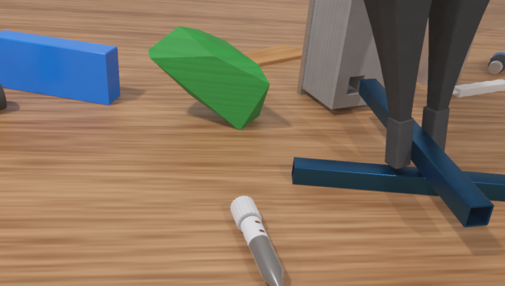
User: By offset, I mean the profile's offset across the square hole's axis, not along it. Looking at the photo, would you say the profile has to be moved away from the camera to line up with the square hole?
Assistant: Yes

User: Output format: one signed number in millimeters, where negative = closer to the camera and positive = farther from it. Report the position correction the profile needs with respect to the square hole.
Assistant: 1.9

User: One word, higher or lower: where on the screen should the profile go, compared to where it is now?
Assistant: lower

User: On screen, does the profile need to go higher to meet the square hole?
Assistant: No

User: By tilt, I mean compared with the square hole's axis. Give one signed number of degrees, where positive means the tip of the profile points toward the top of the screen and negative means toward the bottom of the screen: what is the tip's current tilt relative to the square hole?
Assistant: 9

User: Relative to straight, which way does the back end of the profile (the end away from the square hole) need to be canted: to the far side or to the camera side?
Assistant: Far side

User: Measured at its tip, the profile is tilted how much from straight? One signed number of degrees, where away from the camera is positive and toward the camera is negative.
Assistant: +16°

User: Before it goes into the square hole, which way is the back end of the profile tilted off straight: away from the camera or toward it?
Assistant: The back end is tilted 16° toward the camera.
